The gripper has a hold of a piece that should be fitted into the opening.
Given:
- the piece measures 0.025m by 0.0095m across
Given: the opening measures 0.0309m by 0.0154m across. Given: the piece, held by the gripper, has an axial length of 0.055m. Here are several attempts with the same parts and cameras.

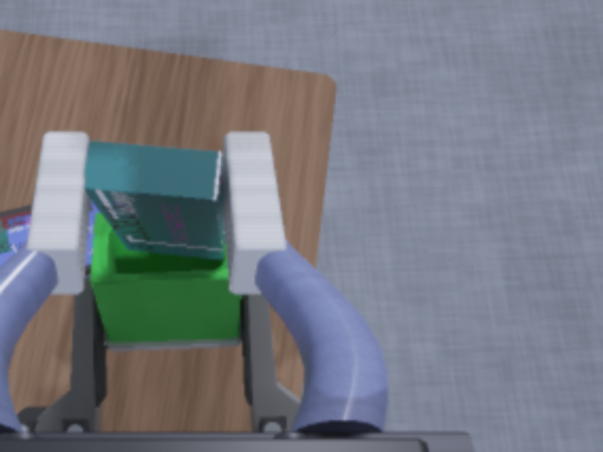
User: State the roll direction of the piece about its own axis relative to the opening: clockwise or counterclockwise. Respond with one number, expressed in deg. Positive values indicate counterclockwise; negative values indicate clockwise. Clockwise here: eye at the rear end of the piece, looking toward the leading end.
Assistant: -10
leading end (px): (176, 236)
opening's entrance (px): (164, 243)
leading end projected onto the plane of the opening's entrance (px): (177, 244)
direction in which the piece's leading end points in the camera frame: [0.11, 0.28, 0.95]

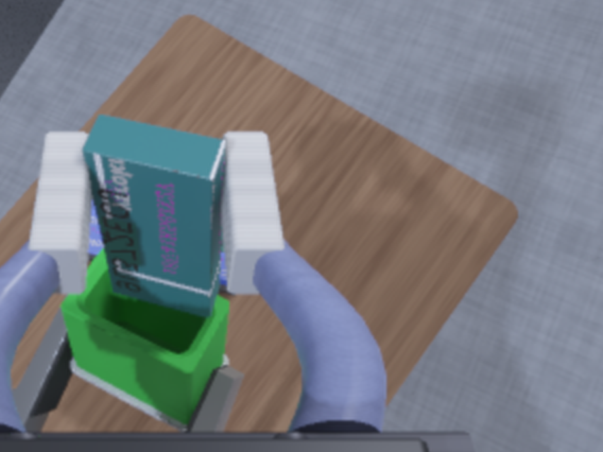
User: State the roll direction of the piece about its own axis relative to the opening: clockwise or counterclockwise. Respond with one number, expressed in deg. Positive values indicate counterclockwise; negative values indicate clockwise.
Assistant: 11
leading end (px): (166, 288)
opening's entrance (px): (144, 304)
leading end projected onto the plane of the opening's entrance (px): (166, 307)
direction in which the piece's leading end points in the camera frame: [0.05, 0.59, 0.81]

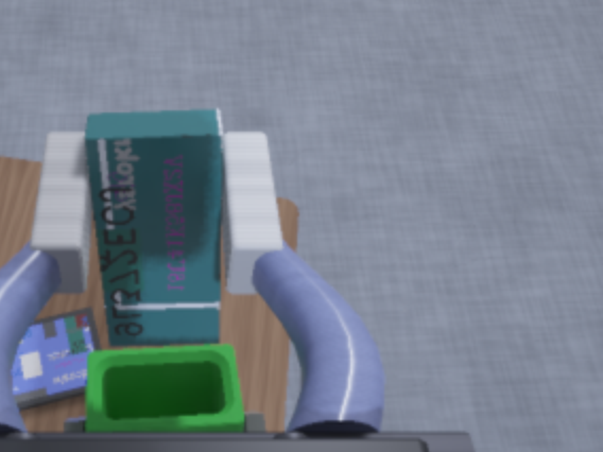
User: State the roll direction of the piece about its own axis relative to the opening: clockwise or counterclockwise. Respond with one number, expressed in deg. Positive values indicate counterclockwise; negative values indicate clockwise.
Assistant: -3
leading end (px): (164, 330)
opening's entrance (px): (162, 385)
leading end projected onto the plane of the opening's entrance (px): (165, 383)
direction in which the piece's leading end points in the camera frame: [0.04, 0.81, 0.59]

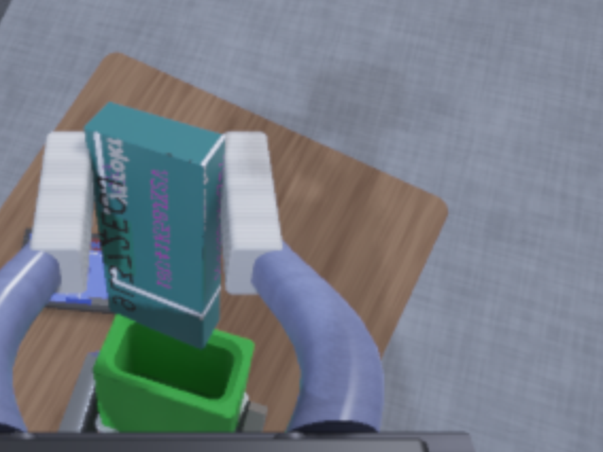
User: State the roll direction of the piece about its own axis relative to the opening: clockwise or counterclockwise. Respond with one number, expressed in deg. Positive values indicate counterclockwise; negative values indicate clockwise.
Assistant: -9
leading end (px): (163, 315)
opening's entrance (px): (174, 356)
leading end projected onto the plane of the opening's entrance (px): (163, 362)
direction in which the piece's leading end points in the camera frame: [0.04, 0.73, 0.68]

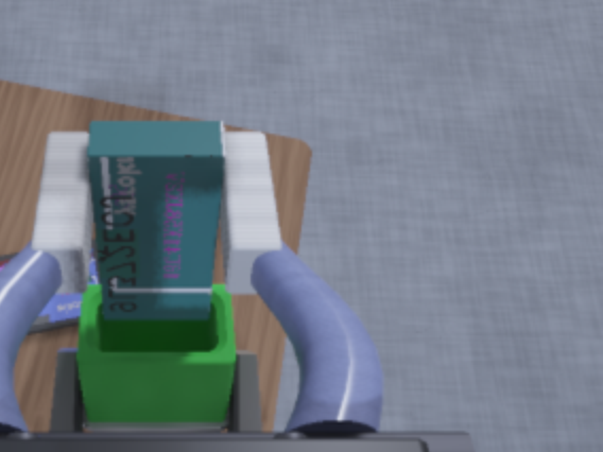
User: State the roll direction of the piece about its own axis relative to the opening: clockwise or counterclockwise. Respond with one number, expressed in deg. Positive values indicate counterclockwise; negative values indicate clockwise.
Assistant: 0
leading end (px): (156, 303)
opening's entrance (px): (156, 321)
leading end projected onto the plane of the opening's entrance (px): (156, 321)
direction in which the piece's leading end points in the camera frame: [0.00, 0.67, 0.75]

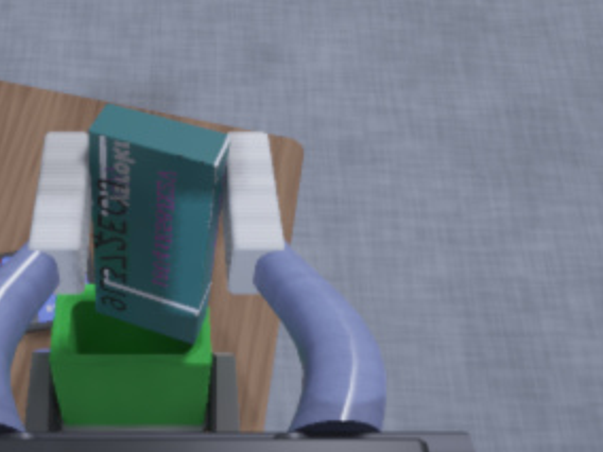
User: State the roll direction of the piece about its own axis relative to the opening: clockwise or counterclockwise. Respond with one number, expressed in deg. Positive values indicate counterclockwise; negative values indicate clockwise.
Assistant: -21
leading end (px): (151, 312)
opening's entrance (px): (131, 322)
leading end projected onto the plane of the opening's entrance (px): (151, 326)
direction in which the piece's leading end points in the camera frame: [-0.03, 0.72, 0.70]
